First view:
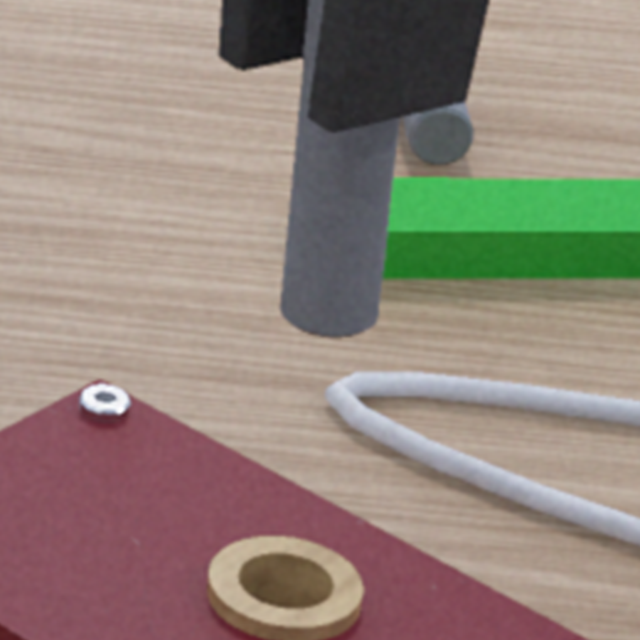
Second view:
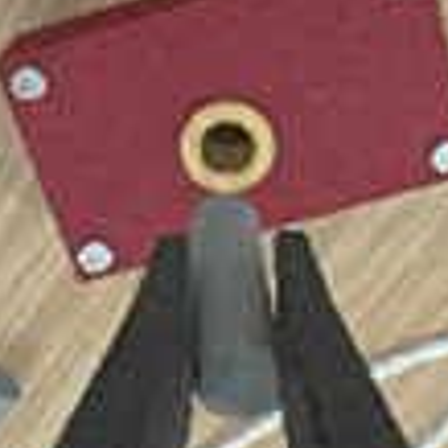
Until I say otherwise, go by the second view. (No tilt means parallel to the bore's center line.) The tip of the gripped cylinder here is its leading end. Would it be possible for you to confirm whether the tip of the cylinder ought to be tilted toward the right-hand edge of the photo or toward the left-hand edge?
It ought to be tilted toward the right-hand edge.
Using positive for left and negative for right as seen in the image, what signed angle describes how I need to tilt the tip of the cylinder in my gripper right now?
-3°
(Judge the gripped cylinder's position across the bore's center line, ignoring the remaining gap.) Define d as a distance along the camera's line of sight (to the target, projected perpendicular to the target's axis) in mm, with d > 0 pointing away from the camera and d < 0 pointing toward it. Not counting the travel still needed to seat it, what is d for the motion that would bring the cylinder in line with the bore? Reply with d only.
-1
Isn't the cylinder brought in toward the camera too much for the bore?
No
